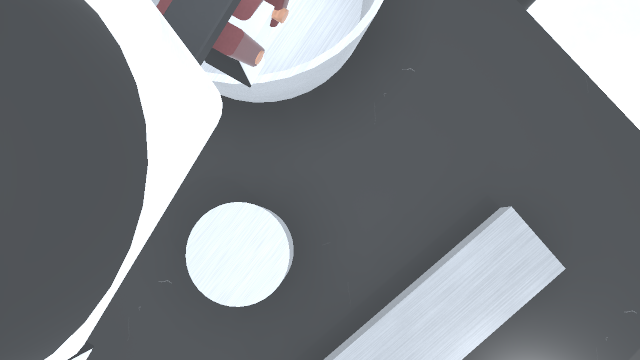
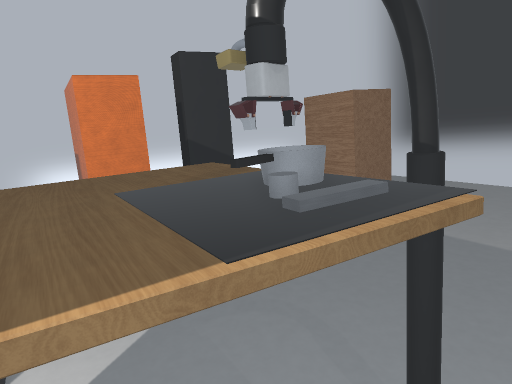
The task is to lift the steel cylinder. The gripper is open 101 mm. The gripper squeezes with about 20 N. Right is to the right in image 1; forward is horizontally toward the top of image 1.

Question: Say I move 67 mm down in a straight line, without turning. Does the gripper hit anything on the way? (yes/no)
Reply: yes
